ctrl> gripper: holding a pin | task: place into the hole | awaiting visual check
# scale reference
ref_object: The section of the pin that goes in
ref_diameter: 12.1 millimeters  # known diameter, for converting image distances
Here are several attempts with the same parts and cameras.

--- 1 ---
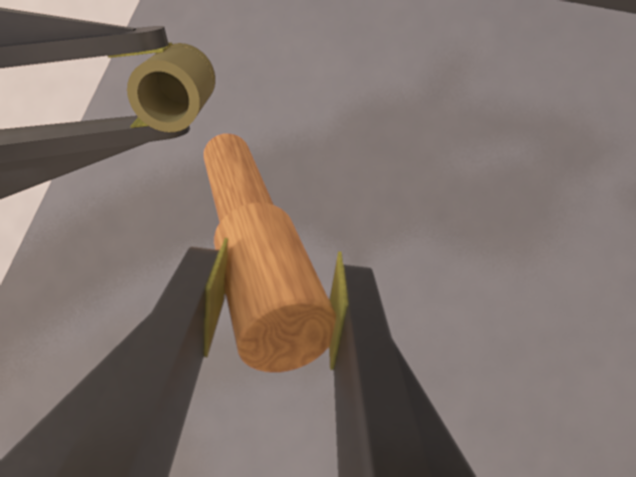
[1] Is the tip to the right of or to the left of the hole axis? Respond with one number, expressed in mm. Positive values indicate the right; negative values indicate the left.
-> 17.5
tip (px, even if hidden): [226, 152]
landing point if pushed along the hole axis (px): [232, 138]

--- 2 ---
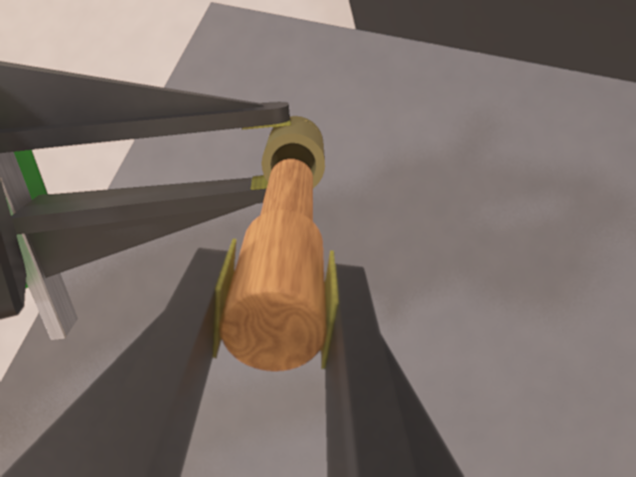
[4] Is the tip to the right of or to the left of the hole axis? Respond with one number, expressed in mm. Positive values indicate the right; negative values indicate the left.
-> 0.0
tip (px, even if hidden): [291, 178]
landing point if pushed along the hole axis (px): [293, 165]

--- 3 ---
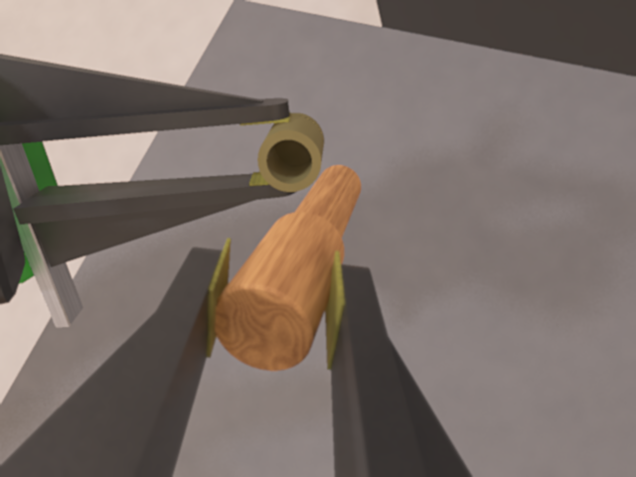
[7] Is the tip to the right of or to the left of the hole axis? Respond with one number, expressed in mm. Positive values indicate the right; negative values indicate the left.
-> 15.8
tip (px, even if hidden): [340, 184]
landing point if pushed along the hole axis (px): [341, 170]

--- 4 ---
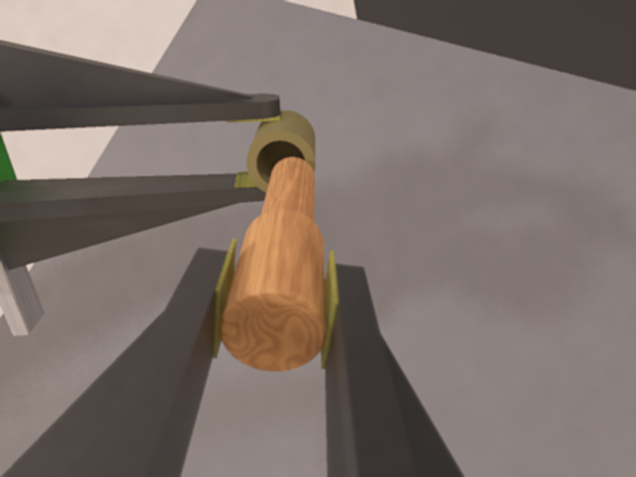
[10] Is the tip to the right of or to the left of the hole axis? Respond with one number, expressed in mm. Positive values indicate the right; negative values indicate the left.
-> 3.9
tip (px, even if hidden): [293, 176]
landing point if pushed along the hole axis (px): [293, 174]

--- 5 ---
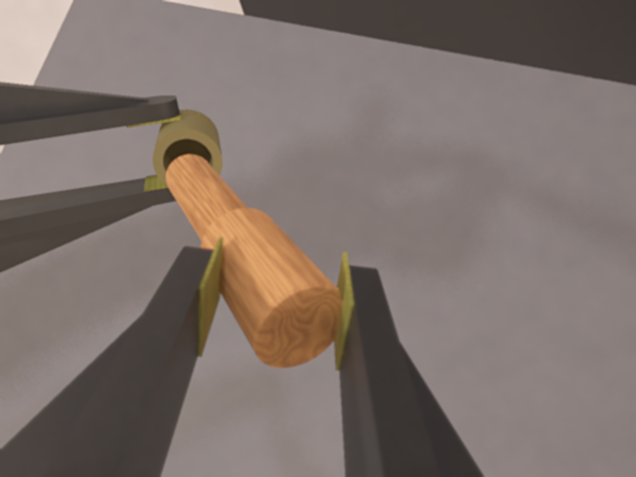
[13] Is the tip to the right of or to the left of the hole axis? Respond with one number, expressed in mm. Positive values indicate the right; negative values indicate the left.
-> 0.0
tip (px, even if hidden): [187, 174]
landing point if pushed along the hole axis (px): [188, 159]

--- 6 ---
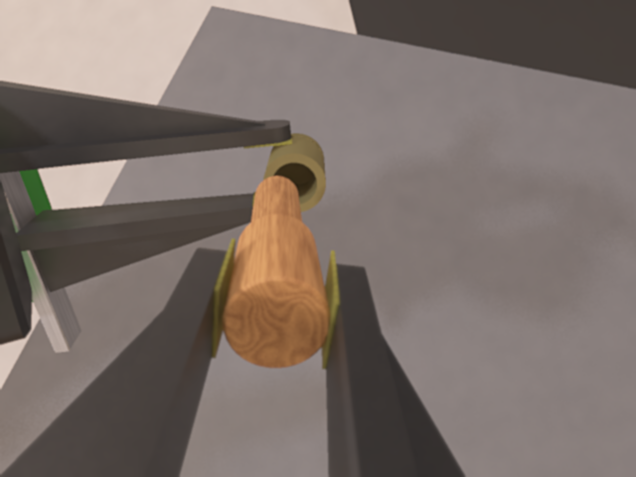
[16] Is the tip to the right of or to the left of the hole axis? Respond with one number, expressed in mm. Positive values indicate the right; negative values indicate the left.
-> -4.7
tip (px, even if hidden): [276, 195]
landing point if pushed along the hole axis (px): [279, 181]
